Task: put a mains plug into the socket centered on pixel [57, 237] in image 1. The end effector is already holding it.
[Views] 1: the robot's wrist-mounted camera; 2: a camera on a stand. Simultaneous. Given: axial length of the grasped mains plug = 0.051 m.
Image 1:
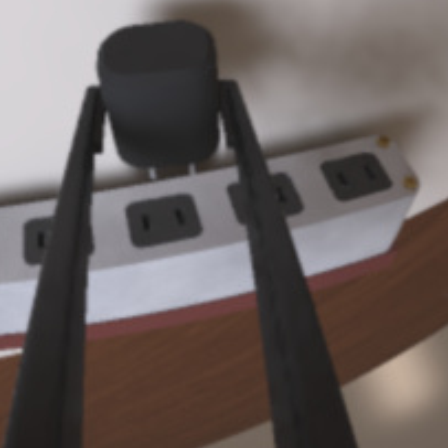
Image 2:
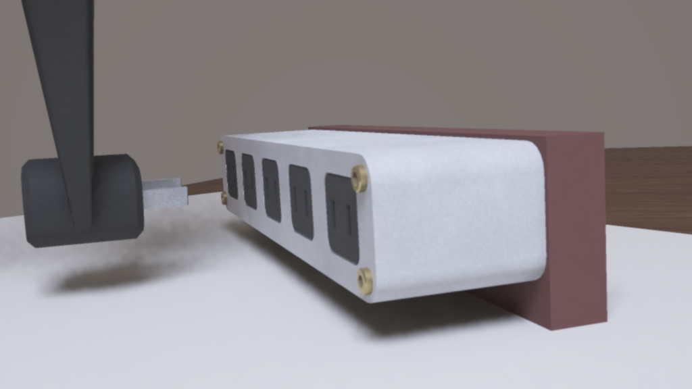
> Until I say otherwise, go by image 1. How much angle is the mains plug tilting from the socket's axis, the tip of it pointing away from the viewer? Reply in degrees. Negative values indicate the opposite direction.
0.7
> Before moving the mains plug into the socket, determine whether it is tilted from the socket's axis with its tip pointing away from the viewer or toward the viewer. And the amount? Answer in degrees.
Away, 0.7°
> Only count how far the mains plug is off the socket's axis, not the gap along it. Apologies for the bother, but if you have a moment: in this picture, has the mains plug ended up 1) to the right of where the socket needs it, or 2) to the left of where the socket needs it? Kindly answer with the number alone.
1
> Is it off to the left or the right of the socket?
right
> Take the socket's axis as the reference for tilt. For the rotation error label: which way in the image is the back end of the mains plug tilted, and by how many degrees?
Left, 2.8°
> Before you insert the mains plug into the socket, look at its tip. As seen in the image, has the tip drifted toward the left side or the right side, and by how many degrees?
The right side, 2.8 degrees
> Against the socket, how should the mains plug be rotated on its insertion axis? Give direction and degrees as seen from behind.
Anticlockwise 9.2°
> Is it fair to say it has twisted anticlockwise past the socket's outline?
No
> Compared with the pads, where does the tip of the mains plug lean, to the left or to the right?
Right
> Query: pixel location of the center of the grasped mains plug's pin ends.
[172, 170]
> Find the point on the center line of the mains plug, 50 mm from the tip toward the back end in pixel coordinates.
[155, 48]
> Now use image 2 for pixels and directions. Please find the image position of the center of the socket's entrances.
[300, 201]
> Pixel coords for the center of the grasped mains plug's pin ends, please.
[184, 191]
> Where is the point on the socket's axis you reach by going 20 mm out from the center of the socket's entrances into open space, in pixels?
[234, 207]
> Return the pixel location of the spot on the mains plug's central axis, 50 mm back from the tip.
[27, 203]
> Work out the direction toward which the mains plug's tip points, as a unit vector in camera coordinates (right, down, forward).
[0.93, -0.08, 0.35]
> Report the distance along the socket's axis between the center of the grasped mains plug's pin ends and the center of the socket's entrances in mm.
29.0 mm
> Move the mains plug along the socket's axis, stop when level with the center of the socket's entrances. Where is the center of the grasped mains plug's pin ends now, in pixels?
[267, 184]
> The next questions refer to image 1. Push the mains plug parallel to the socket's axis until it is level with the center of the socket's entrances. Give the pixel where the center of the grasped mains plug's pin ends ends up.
[176, 220]
